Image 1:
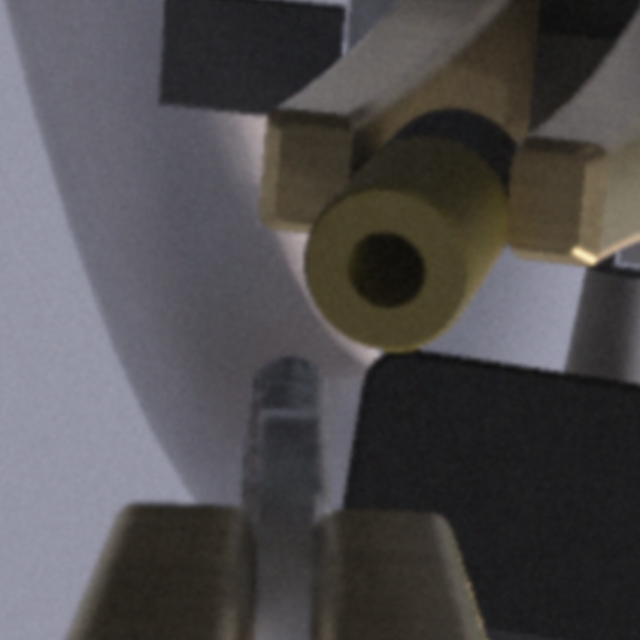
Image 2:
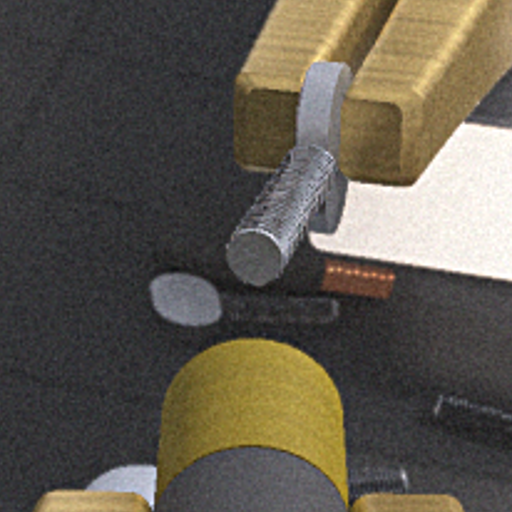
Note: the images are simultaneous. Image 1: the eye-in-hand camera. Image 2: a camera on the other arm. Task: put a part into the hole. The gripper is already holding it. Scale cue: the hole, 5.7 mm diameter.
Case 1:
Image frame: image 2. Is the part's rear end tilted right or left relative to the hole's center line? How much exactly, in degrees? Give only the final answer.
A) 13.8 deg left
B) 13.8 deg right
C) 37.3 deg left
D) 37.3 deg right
B
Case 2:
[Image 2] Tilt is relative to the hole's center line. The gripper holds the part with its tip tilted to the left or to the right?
The tip is tilted to the left.
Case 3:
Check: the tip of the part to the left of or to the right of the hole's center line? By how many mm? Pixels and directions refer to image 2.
0.0 mm
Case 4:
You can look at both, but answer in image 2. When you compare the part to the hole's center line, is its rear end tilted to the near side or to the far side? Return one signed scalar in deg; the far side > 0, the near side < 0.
0.0
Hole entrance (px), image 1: (386, 270)
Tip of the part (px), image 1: (289, 392)
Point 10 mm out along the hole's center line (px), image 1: (353, 311)
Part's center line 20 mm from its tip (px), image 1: (284, 519)
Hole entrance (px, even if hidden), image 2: (252, 417)
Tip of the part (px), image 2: (254, 257)
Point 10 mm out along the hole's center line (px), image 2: (253, 352)
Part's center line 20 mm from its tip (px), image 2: (310, 169)
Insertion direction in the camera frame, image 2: [0.09, 0.47, -0.88]
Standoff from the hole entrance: 26.8 mm
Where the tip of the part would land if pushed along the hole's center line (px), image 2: (252, 416)
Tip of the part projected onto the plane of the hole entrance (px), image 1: (386, 270)
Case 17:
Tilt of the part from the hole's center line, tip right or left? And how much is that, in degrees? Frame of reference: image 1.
13.7 deg left
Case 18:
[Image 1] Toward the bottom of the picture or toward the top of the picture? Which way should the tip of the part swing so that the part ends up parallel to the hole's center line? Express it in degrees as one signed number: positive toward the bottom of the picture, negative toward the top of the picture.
1.0
